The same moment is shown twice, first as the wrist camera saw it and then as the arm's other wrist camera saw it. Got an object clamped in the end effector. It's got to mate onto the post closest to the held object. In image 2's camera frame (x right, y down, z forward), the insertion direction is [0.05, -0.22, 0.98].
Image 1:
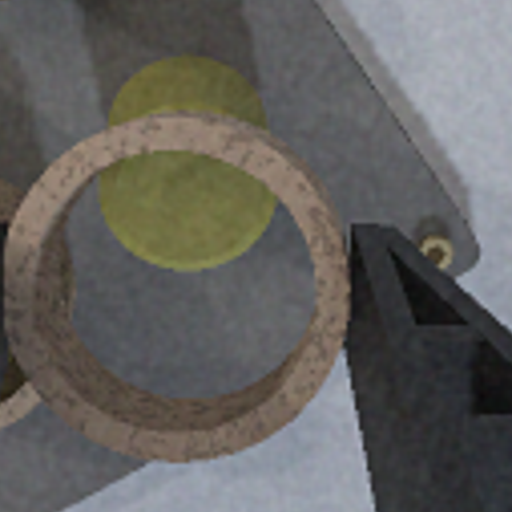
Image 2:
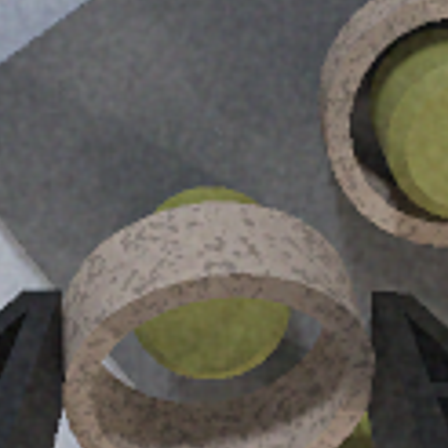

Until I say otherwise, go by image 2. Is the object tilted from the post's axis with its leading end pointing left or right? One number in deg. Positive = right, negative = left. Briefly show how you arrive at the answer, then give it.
Leading end at (208, 319)
10 mm back along its center line: (218, 379)
If it were straight, that would be at (207, 359)
The difference has a component of 12.1 px right
At about 9.29 px/mm, that's 12.1 / 9.29 = 1.3 mm
Its back end leans asin(1.3 / 10) = 7° that way, so its leading end points left
Final answer: -7
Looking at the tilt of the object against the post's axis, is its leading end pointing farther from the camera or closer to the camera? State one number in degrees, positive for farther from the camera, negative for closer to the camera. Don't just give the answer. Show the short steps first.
Leading end at (208, 319)
10 mm back along its center line: (218, 379)
If it were straight, that would be at (207, 359)
The difference has a component of 21.5 px farther from the camera
At about 8.08 px/mm, that's 21.5 / 8.08 = 2.7 mm
Its back end leans asin(2.7 / 10) = 16° that way, so its leading end points closer to the camera
Final answer: -16
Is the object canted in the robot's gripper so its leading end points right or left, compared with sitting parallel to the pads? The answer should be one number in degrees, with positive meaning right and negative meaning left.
-7
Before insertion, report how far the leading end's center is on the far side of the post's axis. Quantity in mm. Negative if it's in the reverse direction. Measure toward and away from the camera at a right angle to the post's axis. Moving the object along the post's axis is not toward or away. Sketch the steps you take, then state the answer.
Image 2: leading end at (208, 319), post at (209, 316)
Image 1: leading end at (187, 271), post at (187, 195)
Let g be the gap along the axis, d the offset away from image 2's camera, and s the offset to the right in image 2
s ≈ -0.1 mm
In image 2 it looks 0.3 mm out along the axis: 0.43 g + 0.9 d = 0.3
In image 1 it looks 7.9 mm out along the axis: 0.38 g - 0.92 d - 0.03 s = 7.9
Solving: g = 10.0 mm, d = -4.4 mm
Final answer: -4.4
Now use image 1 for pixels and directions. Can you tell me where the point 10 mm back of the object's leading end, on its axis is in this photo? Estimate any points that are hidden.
(175, 289)
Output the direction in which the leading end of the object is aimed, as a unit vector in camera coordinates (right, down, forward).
[0.17, 0.07, 0.98]
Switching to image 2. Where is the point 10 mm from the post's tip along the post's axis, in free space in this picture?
(208, 353)
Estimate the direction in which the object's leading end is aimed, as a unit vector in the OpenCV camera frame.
[-0.08, -0.47, 0.88]
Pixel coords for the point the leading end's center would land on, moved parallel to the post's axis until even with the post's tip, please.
(209, 284)
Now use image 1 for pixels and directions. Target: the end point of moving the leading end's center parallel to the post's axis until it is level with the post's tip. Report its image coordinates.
(187, 232)
